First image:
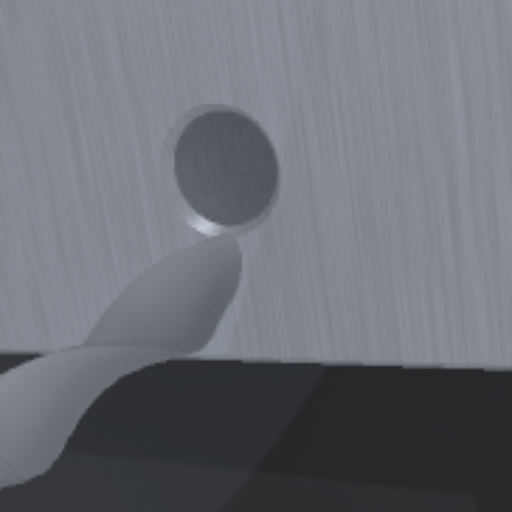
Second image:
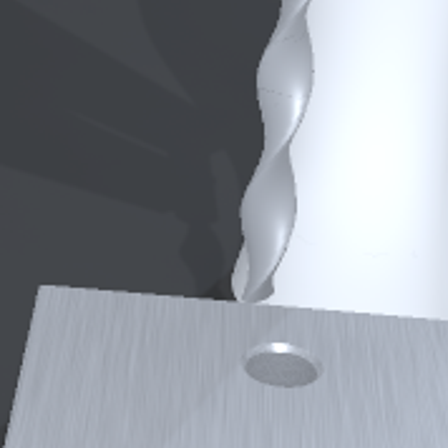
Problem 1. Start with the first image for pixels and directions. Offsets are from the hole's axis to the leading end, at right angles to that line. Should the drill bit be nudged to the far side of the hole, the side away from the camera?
Yes
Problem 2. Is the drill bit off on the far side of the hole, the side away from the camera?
No
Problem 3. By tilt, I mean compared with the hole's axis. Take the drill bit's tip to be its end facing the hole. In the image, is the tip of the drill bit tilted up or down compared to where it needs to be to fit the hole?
up
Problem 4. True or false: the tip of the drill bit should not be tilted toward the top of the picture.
True
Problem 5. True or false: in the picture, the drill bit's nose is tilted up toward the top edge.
True
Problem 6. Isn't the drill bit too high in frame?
No
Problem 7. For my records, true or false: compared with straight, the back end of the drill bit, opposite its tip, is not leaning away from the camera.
False
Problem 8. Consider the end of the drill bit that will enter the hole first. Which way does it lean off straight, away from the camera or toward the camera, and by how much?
Toward the camera, 3.7°
